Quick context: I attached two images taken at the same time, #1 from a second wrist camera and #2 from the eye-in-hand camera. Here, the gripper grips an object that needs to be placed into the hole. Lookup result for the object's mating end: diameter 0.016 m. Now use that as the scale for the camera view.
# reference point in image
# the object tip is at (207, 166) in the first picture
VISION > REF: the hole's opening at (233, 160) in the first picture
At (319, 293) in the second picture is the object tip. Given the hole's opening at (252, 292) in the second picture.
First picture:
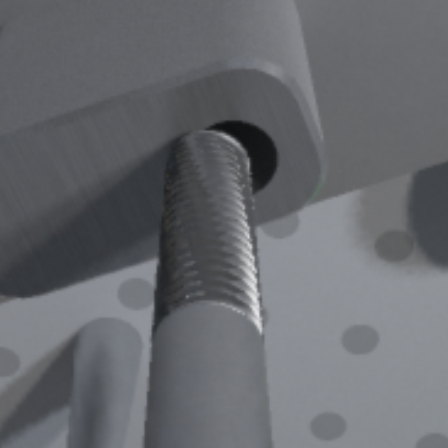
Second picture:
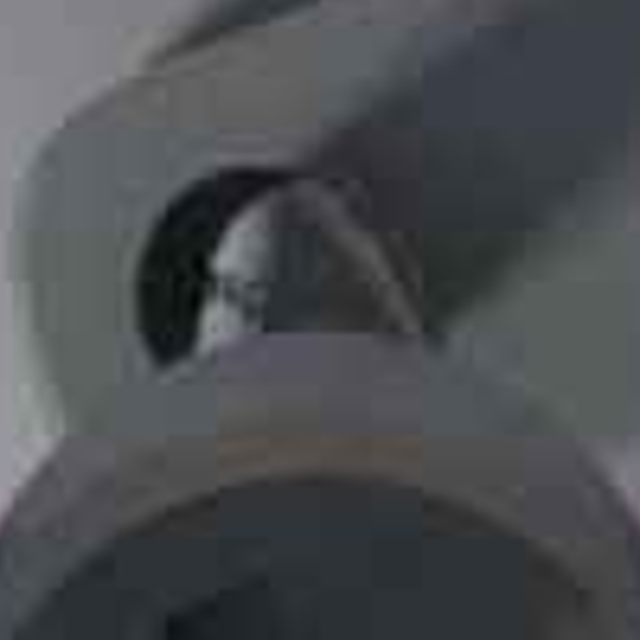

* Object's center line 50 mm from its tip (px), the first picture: (207, 342)
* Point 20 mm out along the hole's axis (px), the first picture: (235, 225)
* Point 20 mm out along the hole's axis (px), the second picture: (246, 325)
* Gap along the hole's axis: 2.2 mm
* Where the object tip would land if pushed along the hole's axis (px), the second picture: (319, 290)
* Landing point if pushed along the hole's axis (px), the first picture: (207, 160)
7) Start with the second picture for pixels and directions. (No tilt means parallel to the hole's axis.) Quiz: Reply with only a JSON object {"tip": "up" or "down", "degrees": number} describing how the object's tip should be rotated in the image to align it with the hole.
{"tip": "down", "degrees": 5}
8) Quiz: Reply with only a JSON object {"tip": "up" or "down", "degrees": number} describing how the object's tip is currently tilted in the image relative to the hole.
{"tip": "up", "degrees": 5}
